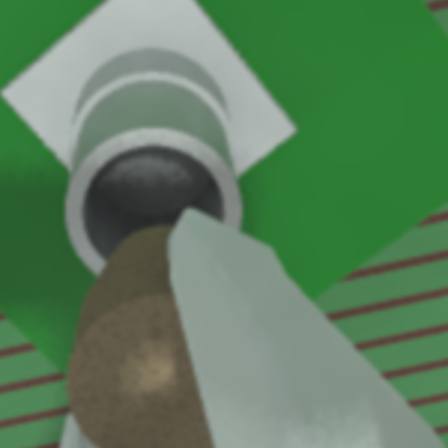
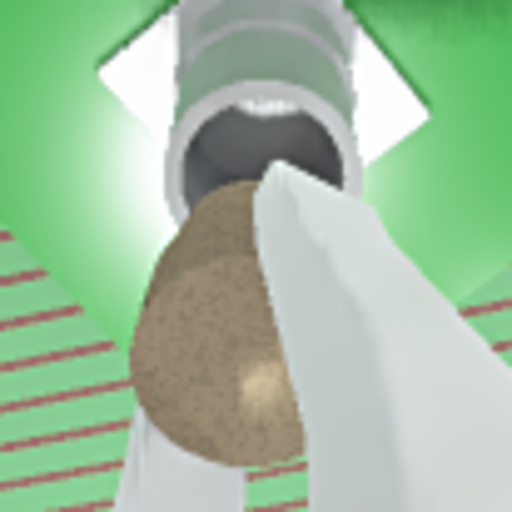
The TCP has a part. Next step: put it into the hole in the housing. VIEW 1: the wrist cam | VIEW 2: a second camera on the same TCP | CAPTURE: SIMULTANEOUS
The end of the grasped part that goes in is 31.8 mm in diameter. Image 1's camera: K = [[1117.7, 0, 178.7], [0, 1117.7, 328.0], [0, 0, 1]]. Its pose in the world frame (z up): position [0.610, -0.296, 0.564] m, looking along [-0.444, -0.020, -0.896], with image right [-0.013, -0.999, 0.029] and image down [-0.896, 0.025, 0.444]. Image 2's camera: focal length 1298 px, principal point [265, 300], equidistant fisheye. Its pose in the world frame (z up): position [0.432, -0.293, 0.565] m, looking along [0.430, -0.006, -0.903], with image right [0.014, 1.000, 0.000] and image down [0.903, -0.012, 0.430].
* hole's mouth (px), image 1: [153, 214]
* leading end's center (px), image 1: [164, 282]
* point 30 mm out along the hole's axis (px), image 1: [154, 266]
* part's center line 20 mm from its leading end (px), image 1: [166, 327]
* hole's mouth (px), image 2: [262, 178]
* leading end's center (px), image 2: [250, 248]
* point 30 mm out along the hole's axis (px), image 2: [261, 237]
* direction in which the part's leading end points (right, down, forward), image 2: [0.00, -0.43, 0.90]
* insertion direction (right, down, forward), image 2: [0.00, -0.43, 0.90]
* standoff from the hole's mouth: 36 mm
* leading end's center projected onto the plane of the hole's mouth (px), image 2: [252, 174]
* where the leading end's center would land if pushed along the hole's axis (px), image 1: [161, 217]
